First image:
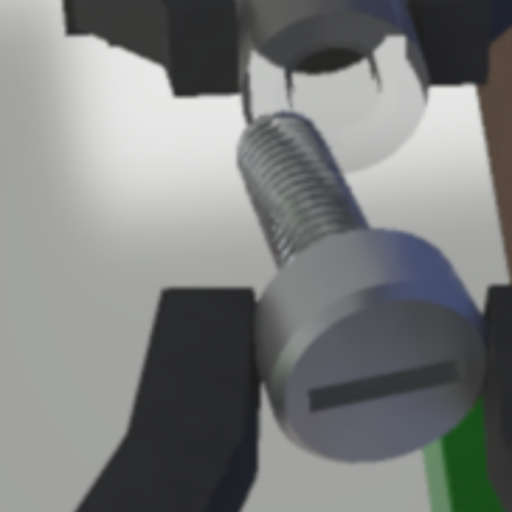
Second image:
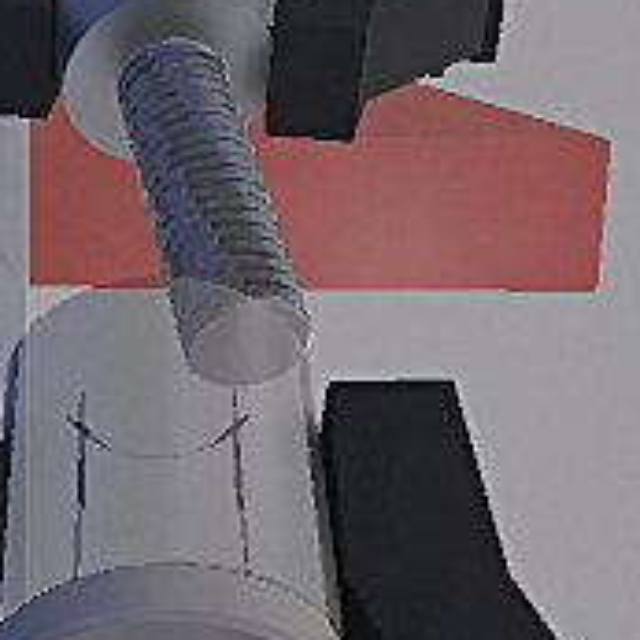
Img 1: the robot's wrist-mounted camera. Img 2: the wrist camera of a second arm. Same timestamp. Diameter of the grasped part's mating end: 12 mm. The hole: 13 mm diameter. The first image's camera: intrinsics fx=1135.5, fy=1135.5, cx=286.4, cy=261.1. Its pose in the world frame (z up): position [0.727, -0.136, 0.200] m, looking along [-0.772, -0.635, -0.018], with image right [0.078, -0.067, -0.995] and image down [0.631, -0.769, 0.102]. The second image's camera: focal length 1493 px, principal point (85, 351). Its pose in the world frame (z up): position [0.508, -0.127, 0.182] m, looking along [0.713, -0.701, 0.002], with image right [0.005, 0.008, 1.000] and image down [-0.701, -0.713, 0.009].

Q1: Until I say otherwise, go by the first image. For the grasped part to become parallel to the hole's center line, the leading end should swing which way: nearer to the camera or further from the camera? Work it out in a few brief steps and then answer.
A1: If it were straight, the grasped part would be seen about 34° from end-on
It's seen about 31° from end-on
Its back end leans 34 - 31 = 3° nearer to the camera, so its leading end points further from the camera
So: Nearer
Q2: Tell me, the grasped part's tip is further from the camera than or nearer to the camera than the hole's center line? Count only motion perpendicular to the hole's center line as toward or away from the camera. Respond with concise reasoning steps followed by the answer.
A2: The first image: leading end at (278, 148), hole at (335, 97)
The second image: leading end at (249, 346), hole at (157, 390)
Let g be the gap along the axis, d the offset away from the first image's camera, and s the offset to the right in the first image
s ≈ -8.4 mm
In the first image it looks 5.1 mm out along the axis: 0.52 g + 0.85 d + 0.04 s = 5.1
In the second image it looks 3.7 mm out along the axis: 0.72 g - 0.69 d + 0.08 s = 3.7
Solving: g = 7.7 mm, d = 1.7 mm
So: Further
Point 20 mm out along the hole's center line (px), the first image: (351, 183)
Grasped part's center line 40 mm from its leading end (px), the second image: (166, 67)
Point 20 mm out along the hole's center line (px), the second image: (154, 236)
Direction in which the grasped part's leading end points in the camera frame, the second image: [0.15, 0.74, -0.65]
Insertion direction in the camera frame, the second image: [-0.02, 0.70, -0.71]
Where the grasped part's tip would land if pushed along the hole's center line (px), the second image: (254, 410)
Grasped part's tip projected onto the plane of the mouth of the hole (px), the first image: (275, 117)
